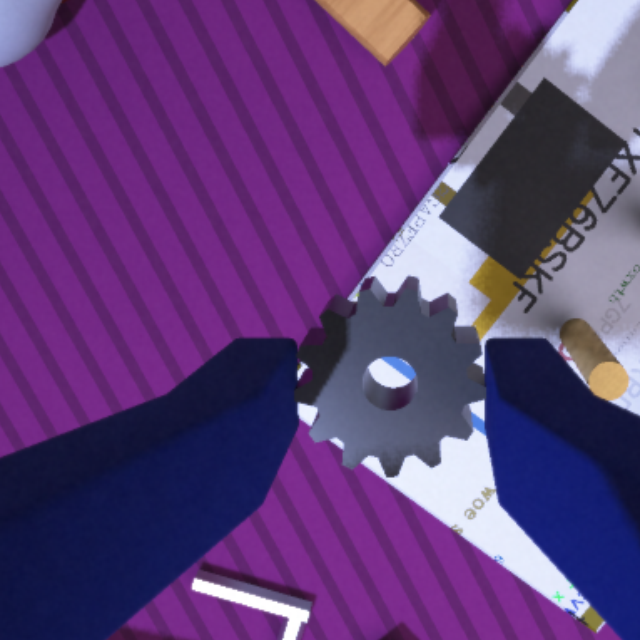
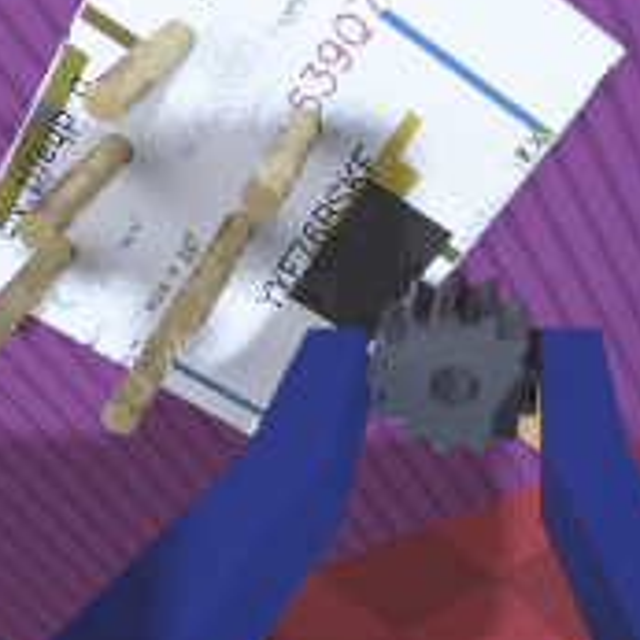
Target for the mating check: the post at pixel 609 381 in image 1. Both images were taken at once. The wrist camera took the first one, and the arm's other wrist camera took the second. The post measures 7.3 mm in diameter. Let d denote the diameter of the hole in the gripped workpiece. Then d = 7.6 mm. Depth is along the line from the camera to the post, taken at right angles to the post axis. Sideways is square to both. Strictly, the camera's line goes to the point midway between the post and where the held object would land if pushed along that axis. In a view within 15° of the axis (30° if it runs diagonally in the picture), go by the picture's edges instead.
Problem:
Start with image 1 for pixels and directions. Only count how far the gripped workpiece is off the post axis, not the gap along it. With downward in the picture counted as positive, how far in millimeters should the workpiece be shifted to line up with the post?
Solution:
+10.8 mm

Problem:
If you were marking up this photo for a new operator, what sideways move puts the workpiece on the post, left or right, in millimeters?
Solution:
Right, 37.9 mm

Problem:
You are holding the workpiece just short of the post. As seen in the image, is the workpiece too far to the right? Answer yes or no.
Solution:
No

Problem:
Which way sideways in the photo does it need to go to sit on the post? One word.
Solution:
right
